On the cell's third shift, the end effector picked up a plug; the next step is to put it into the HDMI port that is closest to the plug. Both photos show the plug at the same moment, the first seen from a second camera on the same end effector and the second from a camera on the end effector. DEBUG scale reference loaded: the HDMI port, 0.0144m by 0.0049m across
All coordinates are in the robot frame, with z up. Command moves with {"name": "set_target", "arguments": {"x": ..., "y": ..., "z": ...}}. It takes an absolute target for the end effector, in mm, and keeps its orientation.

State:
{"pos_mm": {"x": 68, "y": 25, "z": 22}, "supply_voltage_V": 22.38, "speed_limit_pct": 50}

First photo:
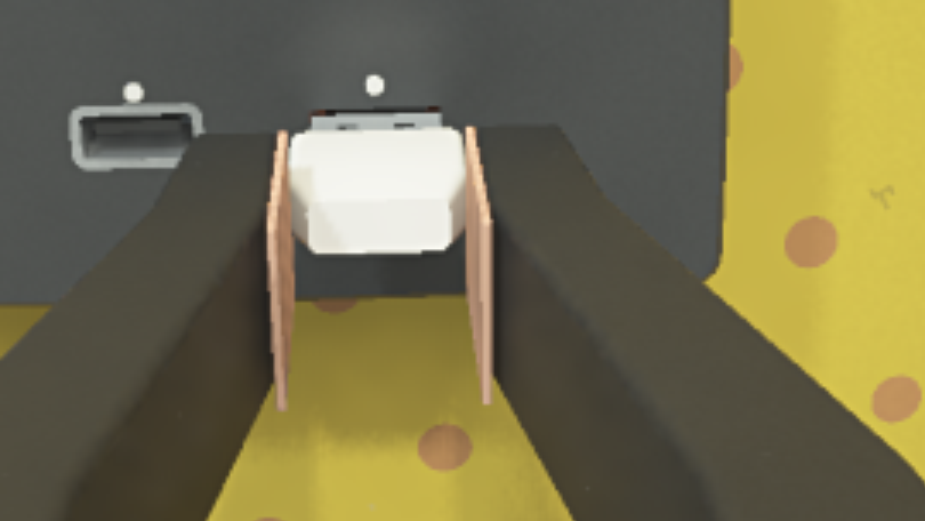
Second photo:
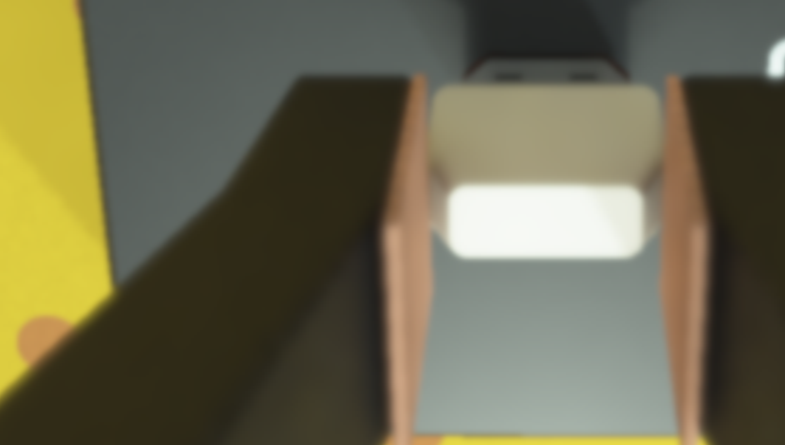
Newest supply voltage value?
22.38 V
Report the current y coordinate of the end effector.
25 mm
